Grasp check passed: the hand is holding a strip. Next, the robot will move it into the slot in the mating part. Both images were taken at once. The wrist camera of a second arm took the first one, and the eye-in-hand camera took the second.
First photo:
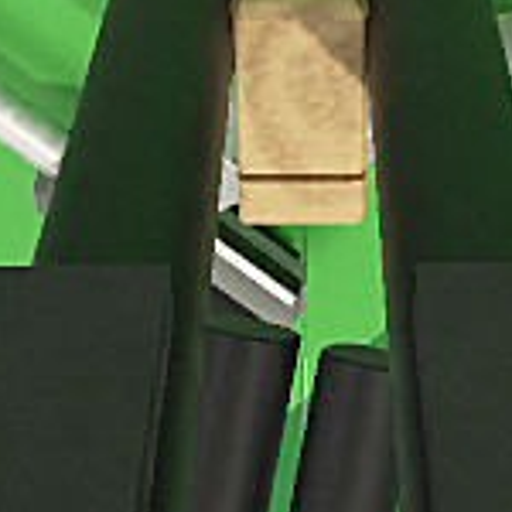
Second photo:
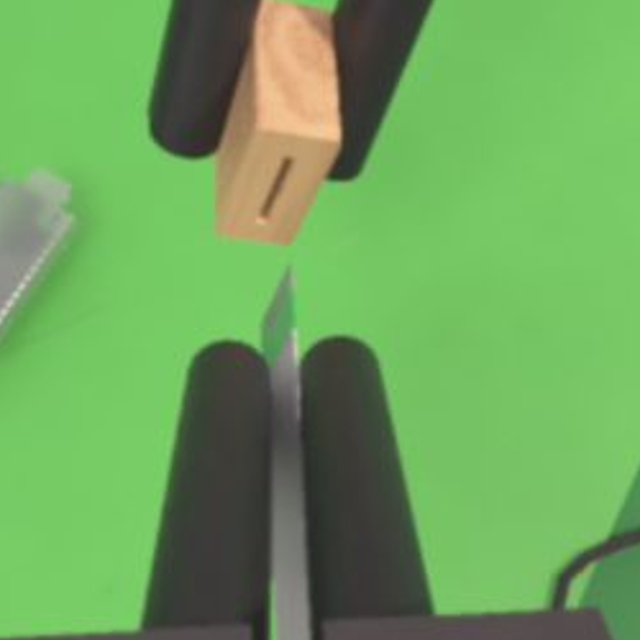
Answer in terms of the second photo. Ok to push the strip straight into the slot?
No. Tilt the strip's rear end 4° away from the camera, pivoting on its leading end. Move the strip 0.5 mm right and 1.7 mm towards the camera. Then guide it straight in.
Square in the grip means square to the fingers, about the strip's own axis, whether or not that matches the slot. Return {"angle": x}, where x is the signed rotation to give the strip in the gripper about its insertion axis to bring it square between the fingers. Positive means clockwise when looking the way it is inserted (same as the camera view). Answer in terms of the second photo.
{"angle": -18}
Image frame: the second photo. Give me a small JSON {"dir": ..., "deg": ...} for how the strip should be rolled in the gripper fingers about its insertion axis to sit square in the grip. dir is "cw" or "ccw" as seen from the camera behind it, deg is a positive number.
{"dir": "ccw", "deg": 18}
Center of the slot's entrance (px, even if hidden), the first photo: (302,135)
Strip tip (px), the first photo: (304,240)
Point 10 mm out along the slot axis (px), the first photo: (303,211)
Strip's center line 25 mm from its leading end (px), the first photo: (304,413)
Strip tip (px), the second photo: (275,295)
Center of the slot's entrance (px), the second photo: (275,191)
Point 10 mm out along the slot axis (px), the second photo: (277,251)
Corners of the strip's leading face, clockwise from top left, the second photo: (288,264), (291,265), (263,323), (260,322)
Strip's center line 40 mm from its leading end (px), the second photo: (290,572)
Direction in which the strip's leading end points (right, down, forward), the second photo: [-0.08, -0.87, 0.49]
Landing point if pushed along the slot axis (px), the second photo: (271,198)
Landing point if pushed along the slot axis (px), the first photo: (302,123)
